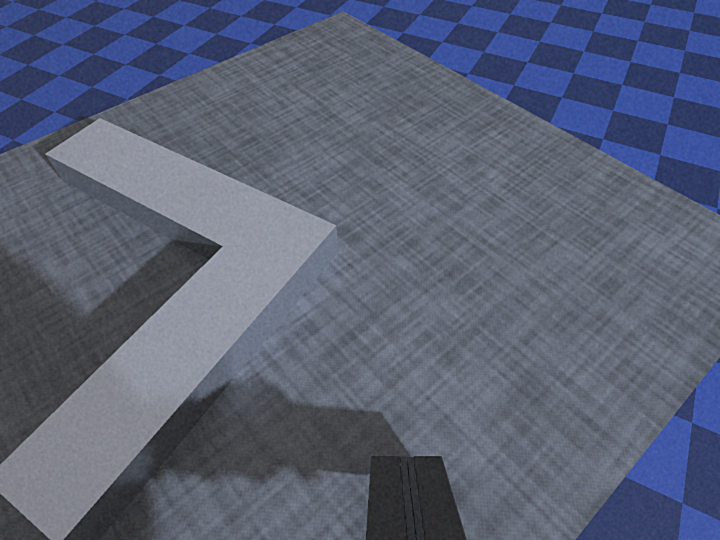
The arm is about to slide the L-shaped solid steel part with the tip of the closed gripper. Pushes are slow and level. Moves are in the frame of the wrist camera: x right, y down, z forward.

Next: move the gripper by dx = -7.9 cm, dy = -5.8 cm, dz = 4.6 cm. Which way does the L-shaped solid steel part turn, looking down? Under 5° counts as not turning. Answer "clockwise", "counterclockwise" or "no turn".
no turn

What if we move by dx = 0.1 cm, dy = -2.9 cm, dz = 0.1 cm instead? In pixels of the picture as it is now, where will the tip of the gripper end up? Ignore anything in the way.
(409, 366)

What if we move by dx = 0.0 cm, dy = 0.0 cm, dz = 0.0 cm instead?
(407, 470)
